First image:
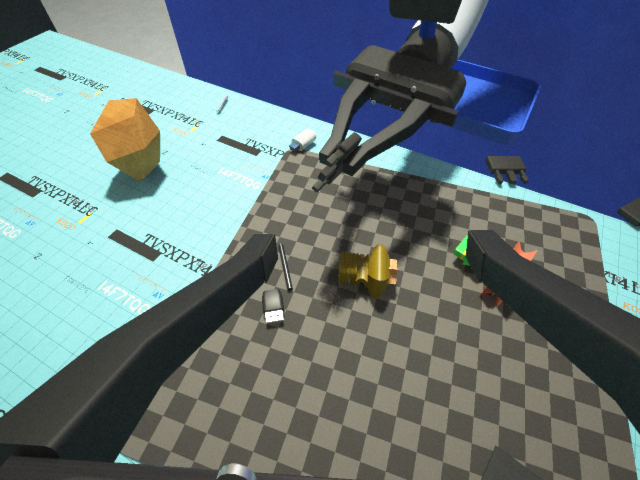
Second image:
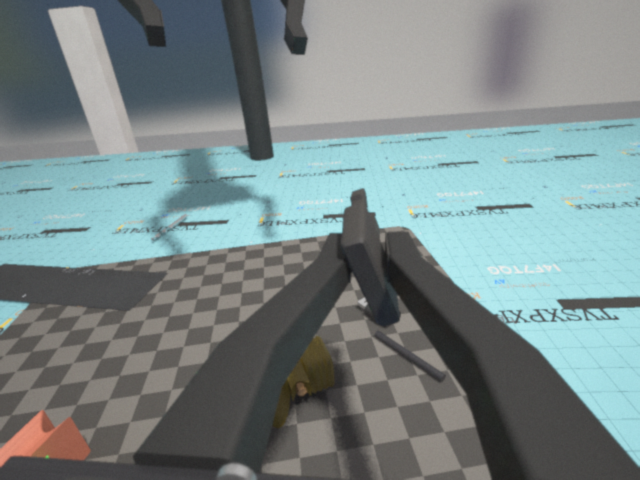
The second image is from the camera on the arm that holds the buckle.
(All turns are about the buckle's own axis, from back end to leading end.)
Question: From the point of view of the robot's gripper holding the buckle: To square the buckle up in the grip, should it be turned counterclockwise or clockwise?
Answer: Clockwise
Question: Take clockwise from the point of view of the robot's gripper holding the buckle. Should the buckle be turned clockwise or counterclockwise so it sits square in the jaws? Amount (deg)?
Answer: 18° clockwise
